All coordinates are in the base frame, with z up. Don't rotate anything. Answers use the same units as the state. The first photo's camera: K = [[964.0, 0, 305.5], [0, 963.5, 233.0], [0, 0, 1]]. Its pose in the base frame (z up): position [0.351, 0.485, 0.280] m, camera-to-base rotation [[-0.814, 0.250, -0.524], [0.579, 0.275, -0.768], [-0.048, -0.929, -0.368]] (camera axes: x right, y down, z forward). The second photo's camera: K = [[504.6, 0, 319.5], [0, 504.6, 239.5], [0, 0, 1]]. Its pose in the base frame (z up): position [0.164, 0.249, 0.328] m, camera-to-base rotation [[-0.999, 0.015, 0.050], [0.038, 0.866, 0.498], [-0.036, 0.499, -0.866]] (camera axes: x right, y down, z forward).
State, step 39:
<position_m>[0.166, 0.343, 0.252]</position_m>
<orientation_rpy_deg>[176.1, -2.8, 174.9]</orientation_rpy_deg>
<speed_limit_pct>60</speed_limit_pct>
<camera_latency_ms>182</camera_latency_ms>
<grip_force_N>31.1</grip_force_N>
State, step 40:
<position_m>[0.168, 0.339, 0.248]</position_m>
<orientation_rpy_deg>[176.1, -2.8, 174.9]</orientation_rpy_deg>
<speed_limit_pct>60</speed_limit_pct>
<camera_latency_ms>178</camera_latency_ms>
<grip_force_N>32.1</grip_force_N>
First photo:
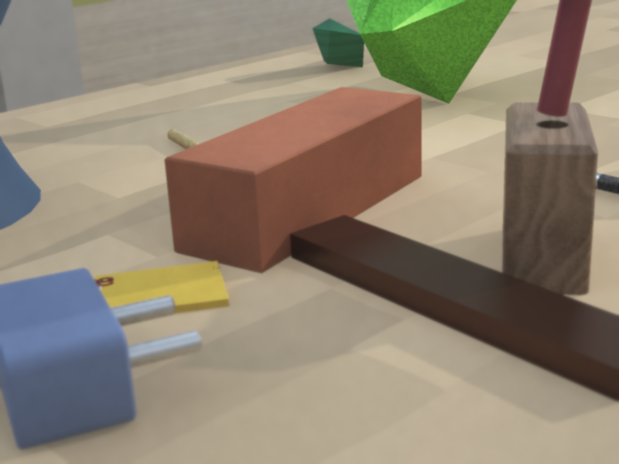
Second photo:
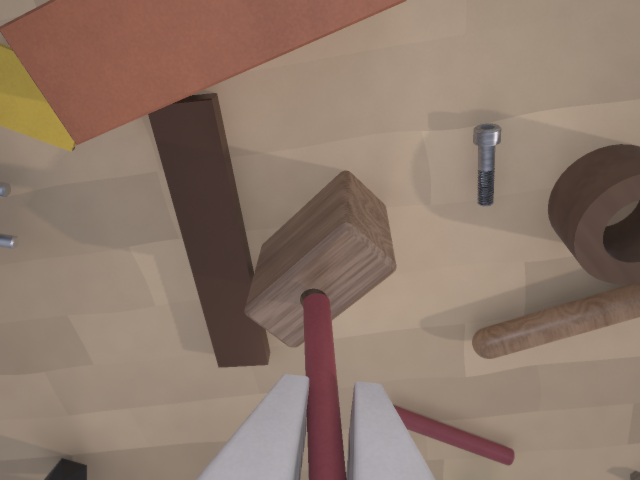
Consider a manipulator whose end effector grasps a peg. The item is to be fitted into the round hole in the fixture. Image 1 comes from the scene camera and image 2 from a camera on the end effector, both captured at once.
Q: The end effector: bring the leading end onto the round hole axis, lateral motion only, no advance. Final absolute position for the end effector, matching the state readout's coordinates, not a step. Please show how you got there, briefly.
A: Now at [0.168, 0.339, 0.248]
Move by [0.001, 0.001, 0.000]
x: 0.168 + 0.001 = 0.169
y: 0.339 + 0.001 = 0.340
z: 0.248 + 0.000 = 0.248
Final answer: [0.169, 0.340, 0.248]

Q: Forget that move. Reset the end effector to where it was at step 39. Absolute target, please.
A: [0.166, 0.343, 0.252]
